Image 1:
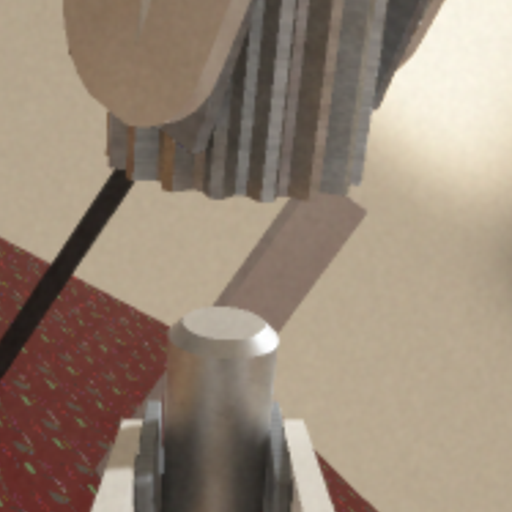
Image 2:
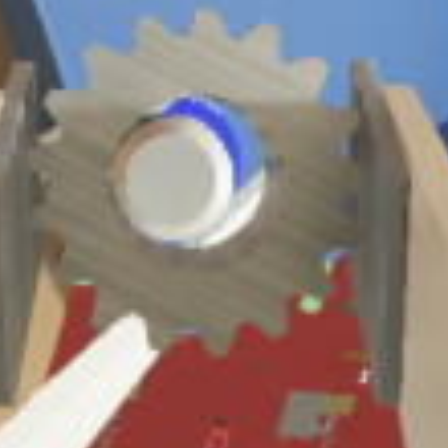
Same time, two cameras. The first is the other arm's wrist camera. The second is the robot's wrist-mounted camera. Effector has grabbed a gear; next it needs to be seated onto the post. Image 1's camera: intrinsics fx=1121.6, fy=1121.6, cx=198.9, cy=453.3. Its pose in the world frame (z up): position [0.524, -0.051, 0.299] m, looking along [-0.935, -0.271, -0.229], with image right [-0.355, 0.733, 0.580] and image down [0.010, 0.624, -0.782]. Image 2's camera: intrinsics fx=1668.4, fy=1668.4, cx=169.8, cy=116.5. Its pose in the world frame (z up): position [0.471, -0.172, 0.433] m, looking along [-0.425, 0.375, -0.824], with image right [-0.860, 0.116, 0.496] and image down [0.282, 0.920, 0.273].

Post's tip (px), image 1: (223,322)
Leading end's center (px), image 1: (233,166)
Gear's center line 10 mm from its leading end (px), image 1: (241,77)
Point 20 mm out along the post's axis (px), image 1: (234,161)
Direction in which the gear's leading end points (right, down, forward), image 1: [-0.08, 0.88, 0.47]
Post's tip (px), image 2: (171,180)
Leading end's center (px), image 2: (188,171)
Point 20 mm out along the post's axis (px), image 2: (168,189)
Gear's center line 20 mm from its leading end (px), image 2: (197,181)
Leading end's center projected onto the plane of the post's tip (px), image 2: (189,164)
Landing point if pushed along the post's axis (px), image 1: (224,314)
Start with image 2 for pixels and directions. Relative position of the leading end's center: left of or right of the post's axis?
Right
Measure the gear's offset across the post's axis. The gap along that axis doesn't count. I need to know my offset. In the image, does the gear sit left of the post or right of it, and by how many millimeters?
Right of it, 2.0 mm
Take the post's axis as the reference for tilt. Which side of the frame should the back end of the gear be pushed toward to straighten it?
Left
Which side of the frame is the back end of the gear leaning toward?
Right
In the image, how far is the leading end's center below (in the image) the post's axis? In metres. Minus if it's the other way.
-0.0018
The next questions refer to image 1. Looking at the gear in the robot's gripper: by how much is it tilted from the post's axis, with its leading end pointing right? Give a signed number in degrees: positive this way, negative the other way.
-1
